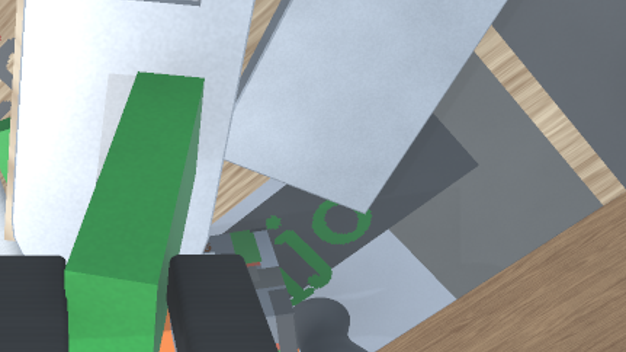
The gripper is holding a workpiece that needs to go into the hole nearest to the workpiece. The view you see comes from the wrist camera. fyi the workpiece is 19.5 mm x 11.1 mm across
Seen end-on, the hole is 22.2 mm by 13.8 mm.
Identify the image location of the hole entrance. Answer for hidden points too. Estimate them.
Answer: [140, 135]

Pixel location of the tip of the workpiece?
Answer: [167, 124]

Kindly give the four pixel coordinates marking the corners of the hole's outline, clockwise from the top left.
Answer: [108, 73], [188, 80], [169, 193], [95, 186]

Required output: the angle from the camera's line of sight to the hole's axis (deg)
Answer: 24°

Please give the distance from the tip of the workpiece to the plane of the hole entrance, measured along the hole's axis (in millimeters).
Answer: 3.7 mm

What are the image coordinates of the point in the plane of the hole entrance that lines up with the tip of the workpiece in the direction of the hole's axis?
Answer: [166, 116]

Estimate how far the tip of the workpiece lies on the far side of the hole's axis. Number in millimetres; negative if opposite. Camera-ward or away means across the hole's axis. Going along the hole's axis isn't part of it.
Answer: -3.0

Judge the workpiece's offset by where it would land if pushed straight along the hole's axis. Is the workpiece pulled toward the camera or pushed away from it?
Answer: pulled

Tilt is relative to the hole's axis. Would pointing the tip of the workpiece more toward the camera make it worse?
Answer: Yes

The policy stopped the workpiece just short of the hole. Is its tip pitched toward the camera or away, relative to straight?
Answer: Its tip is pitched toward the camera.

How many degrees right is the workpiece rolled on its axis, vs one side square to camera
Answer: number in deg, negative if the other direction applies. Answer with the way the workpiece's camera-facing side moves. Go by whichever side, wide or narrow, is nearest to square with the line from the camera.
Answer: -10

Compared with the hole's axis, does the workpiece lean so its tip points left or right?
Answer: right

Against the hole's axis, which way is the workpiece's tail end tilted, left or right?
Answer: left

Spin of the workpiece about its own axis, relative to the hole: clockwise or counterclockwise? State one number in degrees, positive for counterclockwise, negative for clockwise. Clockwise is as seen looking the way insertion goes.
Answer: +5

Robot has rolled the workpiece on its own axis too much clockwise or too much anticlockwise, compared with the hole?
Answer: anticlockwise
